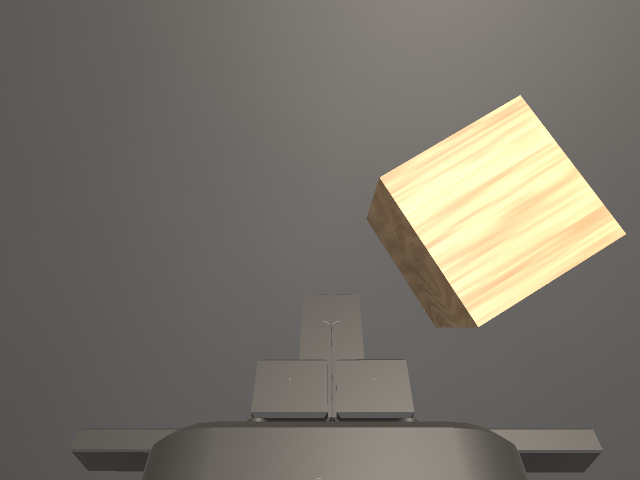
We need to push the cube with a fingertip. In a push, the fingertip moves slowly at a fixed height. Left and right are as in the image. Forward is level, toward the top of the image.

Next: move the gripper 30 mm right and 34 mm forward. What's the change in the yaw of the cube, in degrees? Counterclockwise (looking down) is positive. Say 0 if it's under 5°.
-7

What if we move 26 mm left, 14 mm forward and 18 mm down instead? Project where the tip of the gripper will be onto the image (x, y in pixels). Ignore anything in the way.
[263, 275]

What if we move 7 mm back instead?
[331, 332]

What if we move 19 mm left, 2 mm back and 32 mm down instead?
[284, 318]
